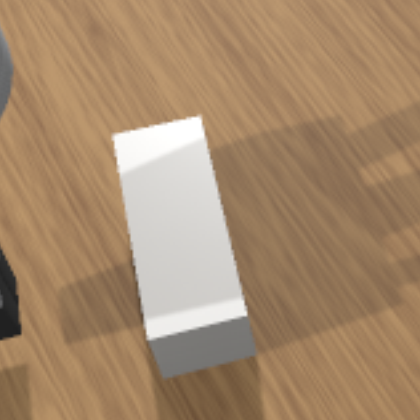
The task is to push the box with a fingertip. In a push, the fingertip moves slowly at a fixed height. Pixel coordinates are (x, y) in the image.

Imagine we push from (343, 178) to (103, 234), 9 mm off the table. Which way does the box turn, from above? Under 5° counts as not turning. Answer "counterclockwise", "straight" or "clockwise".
counterclockwise
